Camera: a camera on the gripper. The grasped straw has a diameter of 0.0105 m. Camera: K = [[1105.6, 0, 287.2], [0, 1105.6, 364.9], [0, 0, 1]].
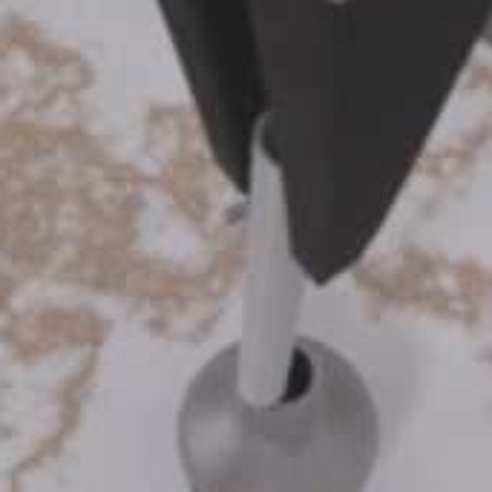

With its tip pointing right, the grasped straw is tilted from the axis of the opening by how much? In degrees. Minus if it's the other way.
-2
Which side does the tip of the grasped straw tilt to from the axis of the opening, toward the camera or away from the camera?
toward
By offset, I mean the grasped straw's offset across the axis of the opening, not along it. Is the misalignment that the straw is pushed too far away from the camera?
No
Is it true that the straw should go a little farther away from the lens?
Yes
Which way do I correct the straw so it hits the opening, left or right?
right
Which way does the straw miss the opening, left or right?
left
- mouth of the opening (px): [282, 373]
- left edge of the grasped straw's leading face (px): [237, 383]
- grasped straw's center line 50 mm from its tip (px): [272, 304]
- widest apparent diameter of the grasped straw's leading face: 47 px
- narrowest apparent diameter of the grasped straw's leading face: 45 px
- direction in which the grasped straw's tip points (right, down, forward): [-0.06, 0.30, 0.95]
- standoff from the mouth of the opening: 2.2 mm
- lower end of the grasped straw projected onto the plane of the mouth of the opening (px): [261, 386]
